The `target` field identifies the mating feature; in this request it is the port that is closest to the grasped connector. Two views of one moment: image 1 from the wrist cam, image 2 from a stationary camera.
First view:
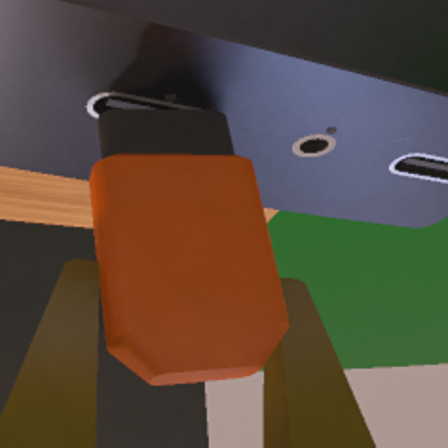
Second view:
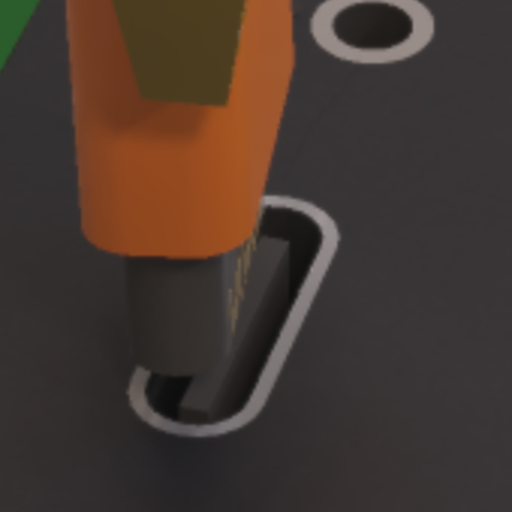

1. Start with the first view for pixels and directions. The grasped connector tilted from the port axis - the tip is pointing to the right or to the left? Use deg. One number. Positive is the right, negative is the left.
-6
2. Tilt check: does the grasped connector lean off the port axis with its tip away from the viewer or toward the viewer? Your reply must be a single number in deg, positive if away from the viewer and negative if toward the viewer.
+1
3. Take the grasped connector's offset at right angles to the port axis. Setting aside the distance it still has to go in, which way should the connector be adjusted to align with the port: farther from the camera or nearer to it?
Farther
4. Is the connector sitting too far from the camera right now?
No
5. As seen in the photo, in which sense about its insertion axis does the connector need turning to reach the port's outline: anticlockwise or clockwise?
clockwise
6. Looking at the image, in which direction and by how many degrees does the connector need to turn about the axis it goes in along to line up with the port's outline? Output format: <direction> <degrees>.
clockwise 9
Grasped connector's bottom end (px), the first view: (163, 119)
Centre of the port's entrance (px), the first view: (156, 115)
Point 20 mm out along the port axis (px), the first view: (161, 214)
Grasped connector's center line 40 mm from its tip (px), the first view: (198, 333)
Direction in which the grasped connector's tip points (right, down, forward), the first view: [-0.15, -0.80, 0.58]
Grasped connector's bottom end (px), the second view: (198, 278)
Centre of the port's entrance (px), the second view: (235, 313)
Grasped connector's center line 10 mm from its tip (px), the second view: (191, 157)
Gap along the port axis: 2.5 mm
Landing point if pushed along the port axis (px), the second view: (198, 306)
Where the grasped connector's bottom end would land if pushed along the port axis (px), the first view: (162, 108)
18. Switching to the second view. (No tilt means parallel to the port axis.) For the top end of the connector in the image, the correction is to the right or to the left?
right
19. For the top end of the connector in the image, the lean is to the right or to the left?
left
